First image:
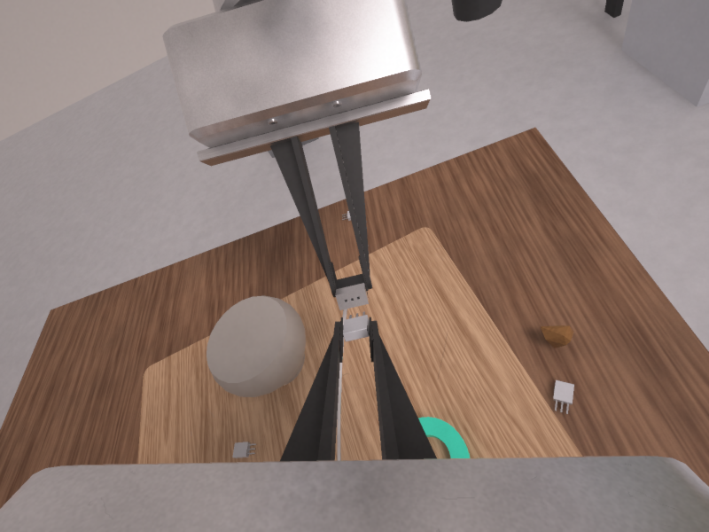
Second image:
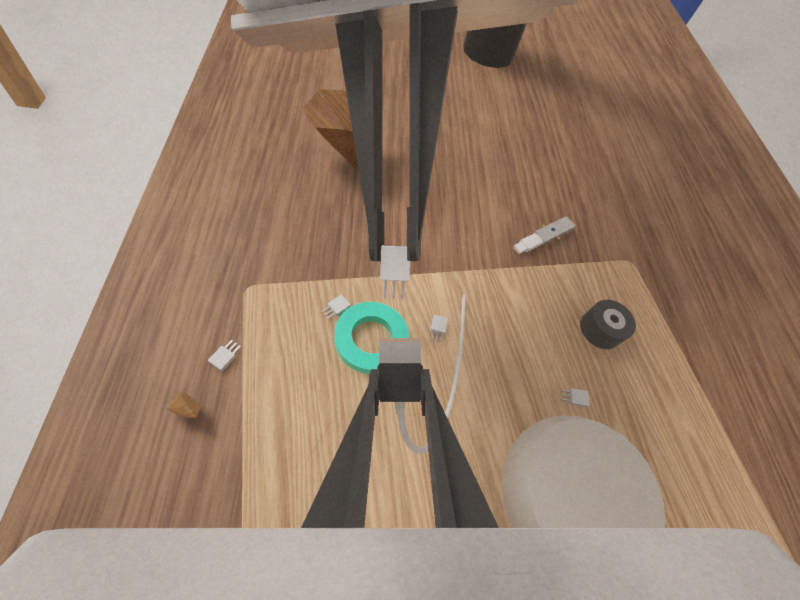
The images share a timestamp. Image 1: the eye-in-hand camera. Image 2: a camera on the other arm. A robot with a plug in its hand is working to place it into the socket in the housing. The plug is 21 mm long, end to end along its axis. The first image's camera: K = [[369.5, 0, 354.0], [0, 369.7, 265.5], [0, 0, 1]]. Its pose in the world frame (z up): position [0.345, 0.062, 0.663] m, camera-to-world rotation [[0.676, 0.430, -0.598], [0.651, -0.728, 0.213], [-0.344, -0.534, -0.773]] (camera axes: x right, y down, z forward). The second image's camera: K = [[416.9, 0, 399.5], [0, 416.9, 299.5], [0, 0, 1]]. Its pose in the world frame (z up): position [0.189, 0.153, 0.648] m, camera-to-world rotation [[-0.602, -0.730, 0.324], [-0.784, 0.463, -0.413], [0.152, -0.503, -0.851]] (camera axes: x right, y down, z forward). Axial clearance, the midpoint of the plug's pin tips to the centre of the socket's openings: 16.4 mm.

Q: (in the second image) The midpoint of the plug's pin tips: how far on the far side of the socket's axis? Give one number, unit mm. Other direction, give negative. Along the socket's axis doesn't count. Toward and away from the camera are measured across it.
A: +1.3
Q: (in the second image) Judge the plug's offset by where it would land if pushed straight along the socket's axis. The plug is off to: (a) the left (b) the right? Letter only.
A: a
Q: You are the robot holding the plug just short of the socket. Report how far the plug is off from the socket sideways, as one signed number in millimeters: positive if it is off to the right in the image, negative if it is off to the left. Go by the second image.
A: -2.5 mm
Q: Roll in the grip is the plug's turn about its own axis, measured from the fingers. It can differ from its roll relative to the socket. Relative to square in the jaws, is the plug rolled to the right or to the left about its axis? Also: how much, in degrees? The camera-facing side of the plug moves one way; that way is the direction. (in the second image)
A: 15° right
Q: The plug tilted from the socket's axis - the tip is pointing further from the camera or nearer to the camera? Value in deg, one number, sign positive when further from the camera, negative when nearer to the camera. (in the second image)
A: 0
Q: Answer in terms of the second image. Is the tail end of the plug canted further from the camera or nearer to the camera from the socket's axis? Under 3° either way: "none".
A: none
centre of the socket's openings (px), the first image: x=352, y=299
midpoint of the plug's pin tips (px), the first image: x=357, y=314
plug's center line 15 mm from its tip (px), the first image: x=356, y=328
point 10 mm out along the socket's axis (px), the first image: x=352, y=307
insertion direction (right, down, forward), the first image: [0.00, -0.33, 0.95]
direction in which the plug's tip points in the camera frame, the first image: [0.04, -0.33, 0.94]
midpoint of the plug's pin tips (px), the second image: x=393, y=298
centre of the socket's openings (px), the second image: x=399, y=339
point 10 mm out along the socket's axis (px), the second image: x=399, y=315
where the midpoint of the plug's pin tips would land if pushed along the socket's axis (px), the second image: x=393, y=339
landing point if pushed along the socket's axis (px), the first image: x=357, y=300
